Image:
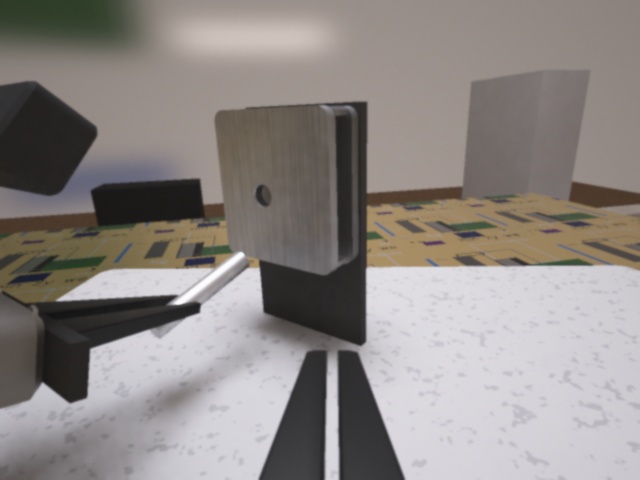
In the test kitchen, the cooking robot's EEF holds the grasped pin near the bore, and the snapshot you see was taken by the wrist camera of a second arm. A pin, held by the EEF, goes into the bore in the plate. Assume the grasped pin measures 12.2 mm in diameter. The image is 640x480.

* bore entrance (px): (262, 195)
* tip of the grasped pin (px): (242, 259)
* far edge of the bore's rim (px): (255, 198)
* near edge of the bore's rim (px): (269, 193)
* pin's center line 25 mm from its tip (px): (211, 283)
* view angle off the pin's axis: 61°
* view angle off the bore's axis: 46°
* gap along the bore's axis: 15.0 mm
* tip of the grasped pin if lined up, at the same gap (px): (244, 200)
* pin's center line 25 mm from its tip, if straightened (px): (209, 272)
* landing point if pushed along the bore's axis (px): (259, 253)
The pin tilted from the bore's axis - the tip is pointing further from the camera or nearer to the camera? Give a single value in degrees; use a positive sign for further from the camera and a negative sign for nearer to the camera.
-7
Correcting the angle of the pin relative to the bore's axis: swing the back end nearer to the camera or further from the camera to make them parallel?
nearer
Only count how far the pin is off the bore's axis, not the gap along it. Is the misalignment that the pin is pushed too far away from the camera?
Yes
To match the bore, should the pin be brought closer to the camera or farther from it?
Closer
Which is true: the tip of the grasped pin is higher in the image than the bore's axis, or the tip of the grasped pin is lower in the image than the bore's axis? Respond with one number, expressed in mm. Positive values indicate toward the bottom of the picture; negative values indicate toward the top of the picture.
33.5
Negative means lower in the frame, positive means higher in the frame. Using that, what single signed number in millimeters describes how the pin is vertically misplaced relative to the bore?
-33.5 mm
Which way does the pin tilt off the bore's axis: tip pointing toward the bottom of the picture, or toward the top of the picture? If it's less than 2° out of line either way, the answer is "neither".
up
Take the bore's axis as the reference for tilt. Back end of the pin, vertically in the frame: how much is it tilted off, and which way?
15°, down
